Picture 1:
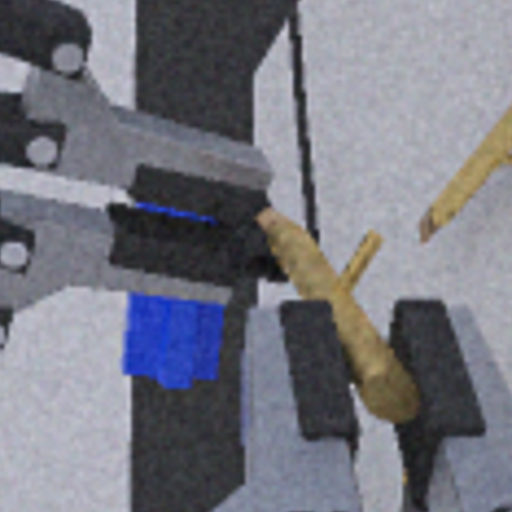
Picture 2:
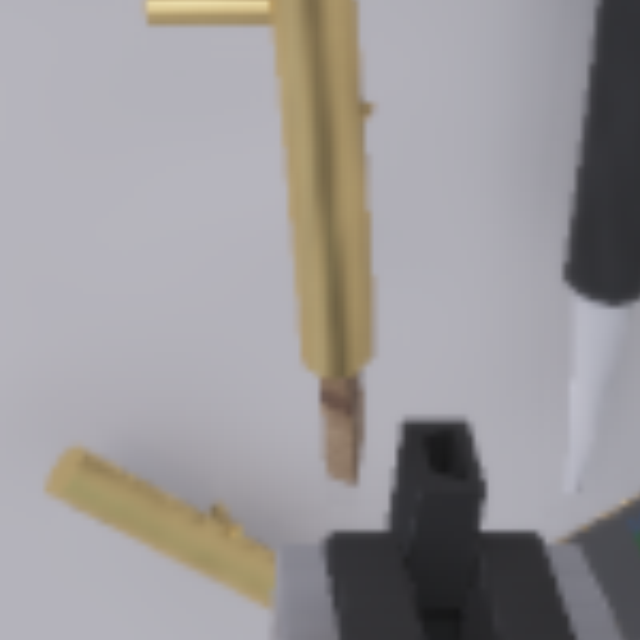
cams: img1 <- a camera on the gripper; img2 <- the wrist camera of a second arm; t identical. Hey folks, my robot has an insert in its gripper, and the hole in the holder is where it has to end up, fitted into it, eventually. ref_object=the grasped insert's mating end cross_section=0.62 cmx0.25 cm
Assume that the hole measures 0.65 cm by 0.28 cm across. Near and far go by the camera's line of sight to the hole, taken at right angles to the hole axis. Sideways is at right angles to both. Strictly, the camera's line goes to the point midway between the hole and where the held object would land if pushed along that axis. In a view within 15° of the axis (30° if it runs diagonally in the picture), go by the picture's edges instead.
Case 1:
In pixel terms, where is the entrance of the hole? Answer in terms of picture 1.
(265, 265)

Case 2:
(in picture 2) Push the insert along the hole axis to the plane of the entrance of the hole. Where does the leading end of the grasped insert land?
(344, 463)

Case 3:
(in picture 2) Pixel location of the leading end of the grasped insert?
(344, 458)

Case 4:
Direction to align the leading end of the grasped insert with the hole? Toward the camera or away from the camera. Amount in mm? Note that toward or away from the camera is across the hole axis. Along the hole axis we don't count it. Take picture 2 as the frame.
3 mm away

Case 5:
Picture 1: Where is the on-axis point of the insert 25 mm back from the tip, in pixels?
(310, 271)

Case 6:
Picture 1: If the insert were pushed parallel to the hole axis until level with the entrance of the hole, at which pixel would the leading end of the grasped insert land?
(275, 218)

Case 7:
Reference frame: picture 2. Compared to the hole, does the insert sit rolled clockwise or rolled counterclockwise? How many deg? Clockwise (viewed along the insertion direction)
Unclear from this view: probably between 25 degrees clockwise and 4 degrees counterclockwise. A closer look or another angle would help.

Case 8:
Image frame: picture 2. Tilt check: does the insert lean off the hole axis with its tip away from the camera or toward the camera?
away

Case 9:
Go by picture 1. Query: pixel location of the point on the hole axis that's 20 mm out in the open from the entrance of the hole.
(292, 328)

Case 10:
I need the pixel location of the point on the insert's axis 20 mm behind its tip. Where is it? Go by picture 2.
(331, 244)

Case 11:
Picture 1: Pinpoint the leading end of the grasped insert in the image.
(276, 219)

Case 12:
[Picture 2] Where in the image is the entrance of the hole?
(443, 454)

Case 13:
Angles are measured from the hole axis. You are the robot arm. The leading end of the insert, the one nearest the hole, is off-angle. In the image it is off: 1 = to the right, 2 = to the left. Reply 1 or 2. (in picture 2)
1

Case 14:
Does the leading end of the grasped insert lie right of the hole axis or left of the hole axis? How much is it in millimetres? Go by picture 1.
4 mm right

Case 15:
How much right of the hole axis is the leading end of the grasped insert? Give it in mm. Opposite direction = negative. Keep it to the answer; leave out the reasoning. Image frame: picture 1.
+4
